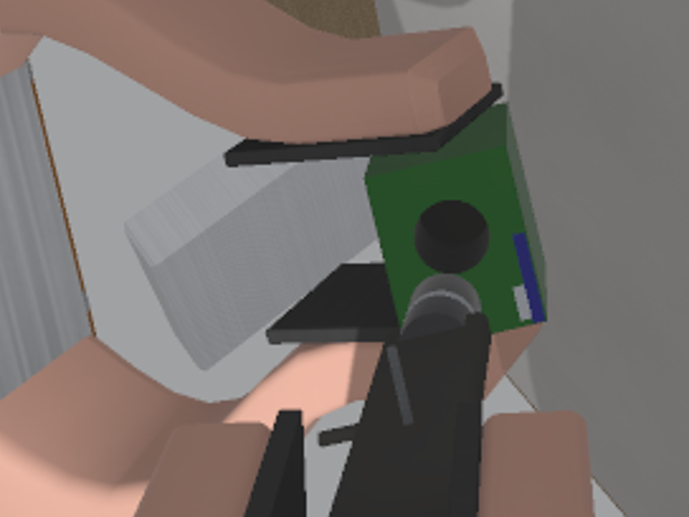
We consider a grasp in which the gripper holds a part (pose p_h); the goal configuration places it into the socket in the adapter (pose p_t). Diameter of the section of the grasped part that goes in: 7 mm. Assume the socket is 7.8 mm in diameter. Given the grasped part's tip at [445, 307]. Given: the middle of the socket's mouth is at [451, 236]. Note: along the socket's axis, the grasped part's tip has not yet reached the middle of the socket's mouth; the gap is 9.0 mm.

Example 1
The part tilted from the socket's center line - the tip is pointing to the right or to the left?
right

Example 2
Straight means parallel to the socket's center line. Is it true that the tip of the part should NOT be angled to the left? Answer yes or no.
no

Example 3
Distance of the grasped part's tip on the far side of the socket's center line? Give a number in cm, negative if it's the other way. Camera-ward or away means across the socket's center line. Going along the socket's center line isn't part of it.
0.4

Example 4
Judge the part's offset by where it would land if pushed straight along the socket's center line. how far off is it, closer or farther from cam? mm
farther, 4 mm

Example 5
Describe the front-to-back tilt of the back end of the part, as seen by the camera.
Leaning toward the camera

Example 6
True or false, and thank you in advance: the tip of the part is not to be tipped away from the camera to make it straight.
True

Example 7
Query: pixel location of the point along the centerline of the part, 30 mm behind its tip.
[413, 448]

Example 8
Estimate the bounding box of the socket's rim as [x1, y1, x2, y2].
[413, 199, 489, 273]

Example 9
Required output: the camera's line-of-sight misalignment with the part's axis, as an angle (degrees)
21 degrees

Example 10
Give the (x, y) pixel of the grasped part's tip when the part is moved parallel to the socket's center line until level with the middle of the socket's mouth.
[449, 271]
